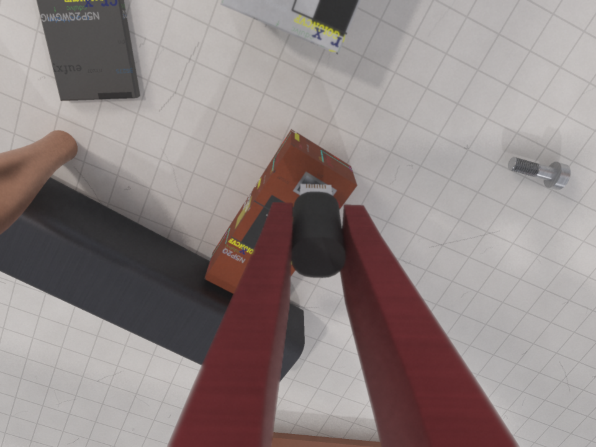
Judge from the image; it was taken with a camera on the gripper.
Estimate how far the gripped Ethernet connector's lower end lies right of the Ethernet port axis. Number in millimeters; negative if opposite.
0.1
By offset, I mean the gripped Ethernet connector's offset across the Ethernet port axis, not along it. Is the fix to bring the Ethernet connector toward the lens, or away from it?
Away from the lens, 0.8 mm.
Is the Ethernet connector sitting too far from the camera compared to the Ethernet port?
No
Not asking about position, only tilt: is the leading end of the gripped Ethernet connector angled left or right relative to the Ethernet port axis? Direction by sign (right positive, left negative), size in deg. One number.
1.4
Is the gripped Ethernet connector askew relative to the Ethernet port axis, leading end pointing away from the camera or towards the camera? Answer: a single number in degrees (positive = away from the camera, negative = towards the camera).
-1.7
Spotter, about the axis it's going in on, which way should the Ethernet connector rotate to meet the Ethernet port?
Clockwise
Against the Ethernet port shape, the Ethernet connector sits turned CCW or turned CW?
CCW
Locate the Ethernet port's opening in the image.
[314, 190]
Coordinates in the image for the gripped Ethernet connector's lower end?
[315, 192]
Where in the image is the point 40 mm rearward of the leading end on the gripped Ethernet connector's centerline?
[317, 243]
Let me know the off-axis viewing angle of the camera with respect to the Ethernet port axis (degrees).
21.6°
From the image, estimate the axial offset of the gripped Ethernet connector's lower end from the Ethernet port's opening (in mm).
3.8 mm
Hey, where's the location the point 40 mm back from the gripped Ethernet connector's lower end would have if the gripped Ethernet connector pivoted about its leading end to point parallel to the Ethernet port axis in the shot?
[320, 240]
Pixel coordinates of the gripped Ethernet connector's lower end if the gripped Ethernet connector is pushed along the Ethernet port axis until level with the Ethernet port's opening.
[315, 188]
